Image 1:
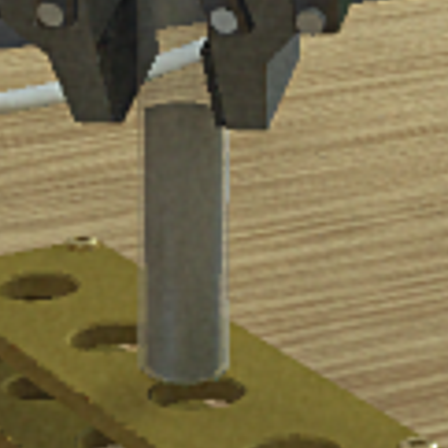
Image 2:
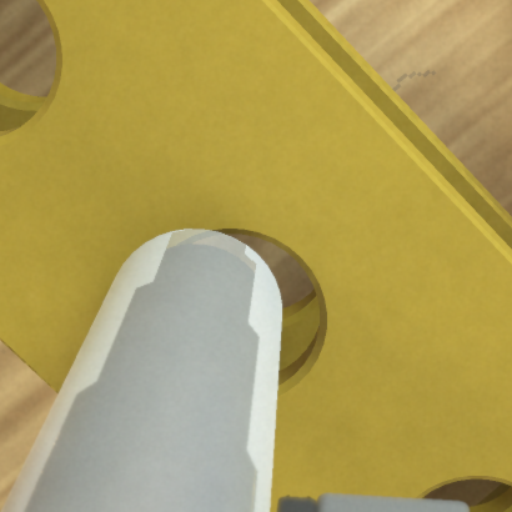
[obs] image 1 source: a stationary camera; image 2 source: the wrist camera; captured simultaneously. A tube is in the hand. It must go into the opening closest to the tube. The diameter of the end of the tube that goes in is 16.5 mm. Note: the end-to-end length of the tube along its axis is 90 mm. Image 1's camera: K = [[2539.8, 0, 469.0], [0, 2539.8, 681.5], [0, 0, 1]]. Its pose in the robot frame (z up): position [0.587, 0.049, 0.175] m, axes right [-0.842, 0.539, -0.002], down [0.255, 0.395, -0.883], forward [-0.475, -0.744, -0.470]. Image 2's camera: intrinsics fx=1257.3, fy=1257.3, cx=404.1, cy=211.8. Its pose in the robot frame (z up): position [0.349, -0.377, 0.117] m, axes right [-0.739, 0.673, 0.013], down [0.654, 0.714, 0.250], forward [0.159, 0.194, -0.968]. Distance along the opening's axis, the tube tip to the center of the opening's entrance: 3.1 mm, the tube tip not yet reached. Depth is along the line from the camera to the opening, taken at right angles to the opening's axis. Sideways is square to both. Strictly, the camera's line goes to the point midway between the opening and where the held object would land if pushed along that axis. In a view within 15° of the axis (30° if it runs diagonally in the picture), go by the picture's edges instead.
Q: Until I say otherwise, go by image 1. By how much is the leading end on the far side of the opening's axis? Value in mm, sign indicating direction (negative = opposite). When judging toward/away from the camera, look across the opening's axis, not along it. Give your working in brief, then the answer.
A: Image 1: leading end at (183, 371), opening at (196, 391)
Image 2: leading end at (196, 308), opening at (233, 319)
Let g be the gap along the axis, d the offset away from image 1's camera, and s the offset to the right in image 1
s ≈ -2.3 mm
In image 1 it looks 4.0 mm out along the axis: 0.93 g + 0.36 d = 4.0
In image 2 it looks 0.1 mm out along the axis: 0.35 g - 0.75 d - 0.56 s = 0.1
Solving: g = 3.1 mm, d = 3.0 mm
=> +3.0

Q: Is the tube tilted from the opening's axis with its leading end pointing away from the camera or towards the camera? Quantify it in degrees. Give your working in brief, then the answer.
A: If it were straight, the tube would be seen about 69° from end-on
It's seen about 68° from end-on
Its rear end leans 69 - 68 = 1° towards the camera, so its leading end points away from the camera
=> 1° away
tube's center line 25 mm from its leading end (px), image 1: (183, 244)
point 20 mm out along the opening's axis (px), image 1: (191, 290)
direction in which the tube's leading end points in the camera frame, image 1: [-0.06, 0.87, 0.48]
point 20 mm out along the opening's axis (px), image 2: (205, 398)
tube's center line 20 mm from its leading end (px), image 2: (175, 389)
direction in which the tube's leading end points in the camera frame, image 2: [-0.07, -0.26, 0.96]
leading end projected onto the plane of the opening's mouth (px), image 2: (201, 297)
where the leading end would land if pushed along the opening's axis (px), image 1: (184, 386)
